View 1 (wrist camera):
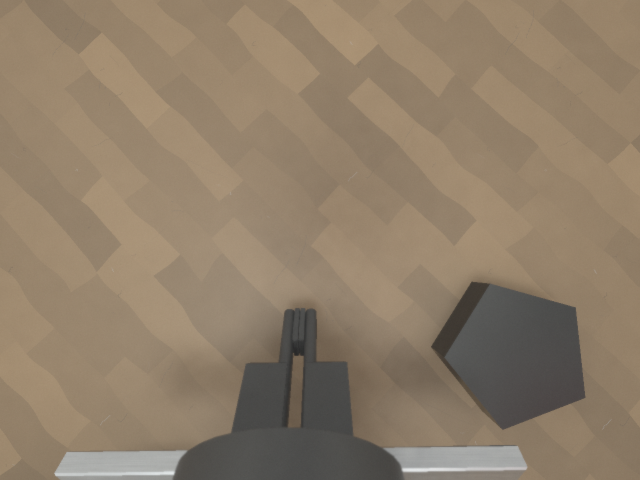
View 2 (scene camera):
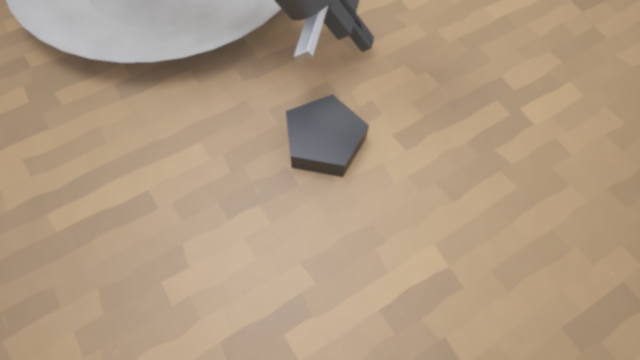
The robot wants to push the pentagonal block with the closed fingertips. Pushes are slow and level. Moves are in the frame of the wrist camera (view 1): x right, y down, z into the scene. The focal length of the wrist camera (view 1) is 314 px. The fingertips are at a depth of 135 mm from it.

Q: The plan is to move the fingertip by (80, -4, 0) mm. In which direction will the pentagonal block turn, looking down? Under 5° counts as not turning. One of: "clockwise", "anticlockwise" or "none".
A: clockwise

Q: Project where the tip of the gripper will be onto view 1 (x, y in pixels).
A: (486, 306)

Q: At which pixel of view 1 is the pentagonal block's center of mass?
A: (507, 349)

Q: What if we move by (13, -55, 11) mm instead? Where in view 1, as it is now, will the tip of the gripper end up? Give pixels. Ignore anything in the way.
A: (331, 191)
